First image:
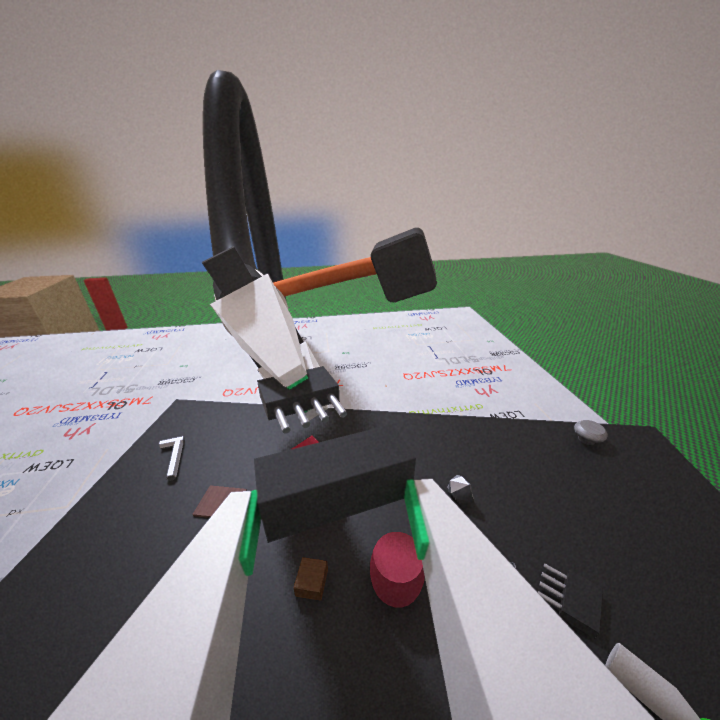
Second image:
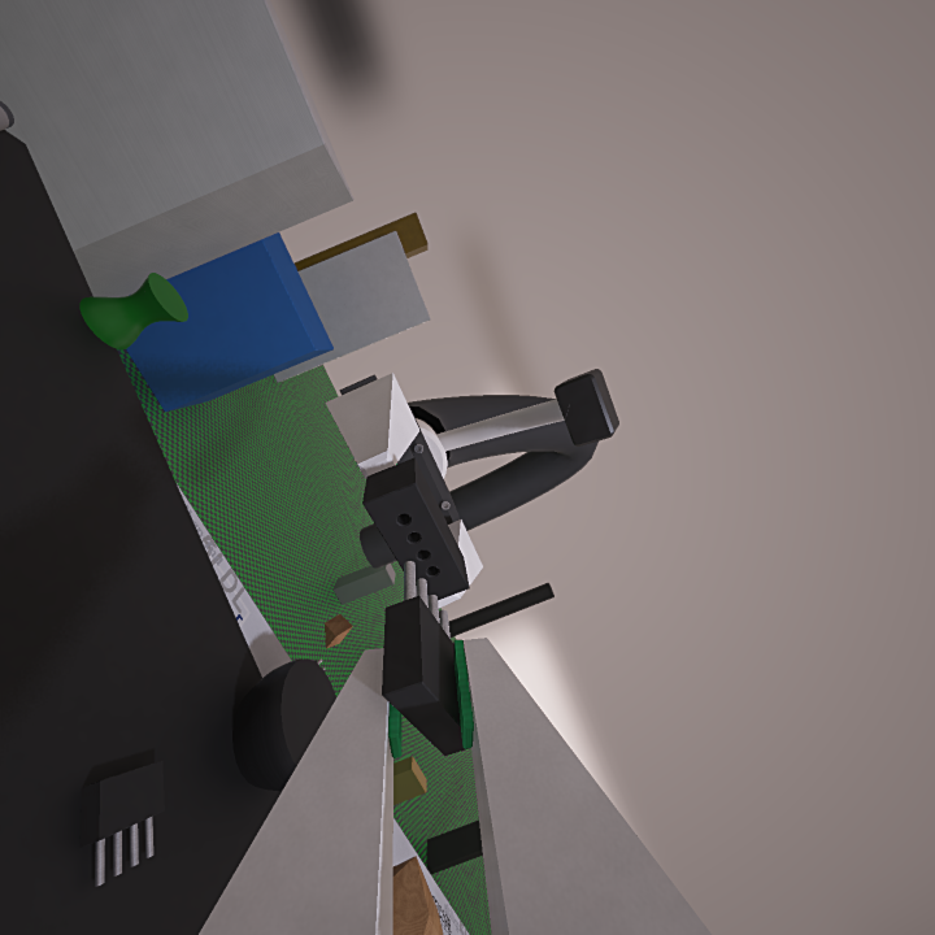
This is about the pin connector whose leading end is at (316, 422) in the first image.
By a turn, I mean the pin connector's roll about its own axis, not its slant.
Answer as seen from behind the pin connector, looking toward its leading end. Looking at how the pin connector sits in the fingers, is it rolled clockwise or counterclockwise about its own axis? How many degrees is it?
Counterclockwise, 22°
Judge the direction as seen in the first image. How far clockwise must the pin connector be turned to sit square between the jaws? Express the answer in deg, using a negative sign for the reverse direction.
-22
